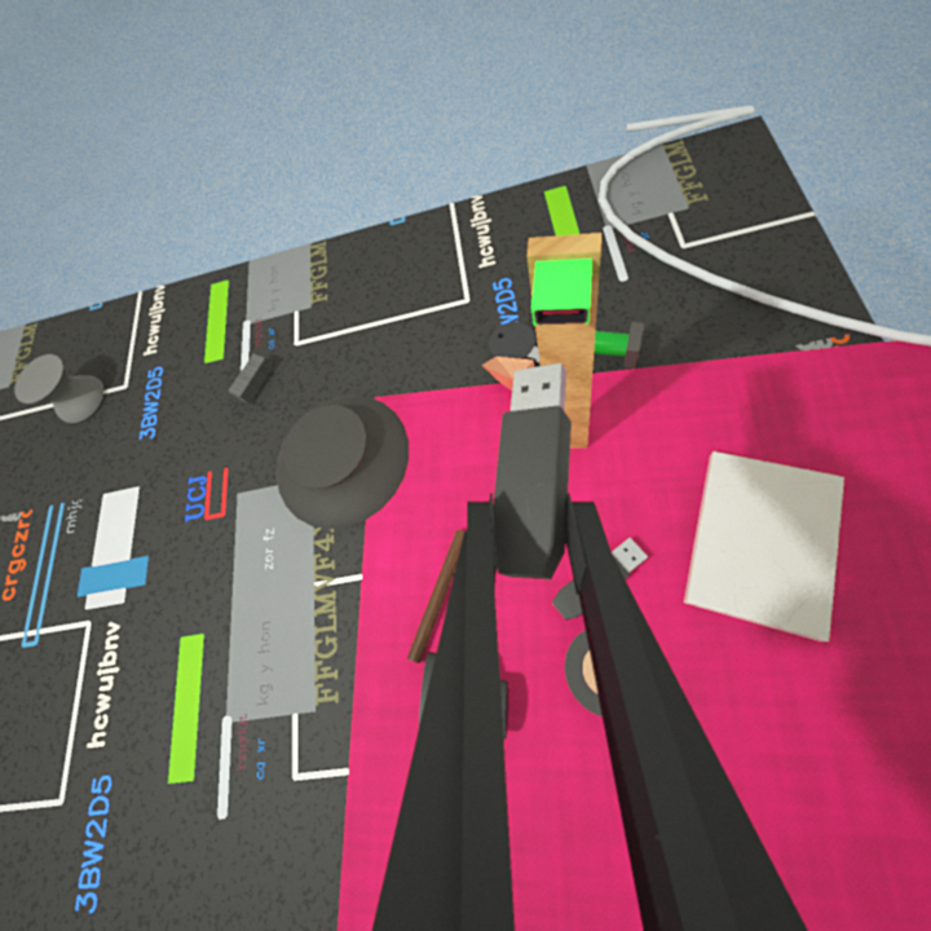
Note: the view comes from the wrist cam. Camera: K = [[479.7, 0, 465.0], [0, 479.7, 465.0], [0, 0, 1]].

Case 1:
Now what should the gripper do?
Twist the gripped USB drive 17° clockwise, as seen from its back end. Shift the gripped USB drive 4.2 mm right and 8.8 mm to the far side. Then slide it straight in.
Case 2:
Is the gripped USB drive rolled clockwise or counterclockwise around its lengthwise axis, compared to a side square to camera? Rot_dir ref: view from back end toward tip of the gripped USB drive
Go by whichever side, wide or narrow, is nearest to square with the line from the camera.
counterclockwise
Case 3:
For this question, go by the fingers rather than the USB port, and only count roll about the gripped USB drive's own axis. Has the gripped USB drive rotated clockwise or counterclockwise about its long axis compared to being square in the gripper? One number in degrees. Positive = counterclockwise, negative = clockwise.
29
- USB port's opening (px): [560, 316]
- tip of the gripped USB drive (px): [540, 371]
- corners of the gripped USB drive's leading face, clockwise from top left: [513, 370], [561, 362], [567, 371], [520, 379]
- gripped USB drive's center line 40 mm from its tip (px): [528, 533]
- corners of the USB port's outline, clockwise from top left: [536, 311], [584, 309], [584, 321], [538, 322]
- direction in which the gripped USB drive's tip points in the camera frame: [0.12, -0.94, 0.32]
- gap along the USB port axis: 22.4 mm
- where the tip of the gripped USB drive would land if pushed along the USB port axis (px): [546, 294]
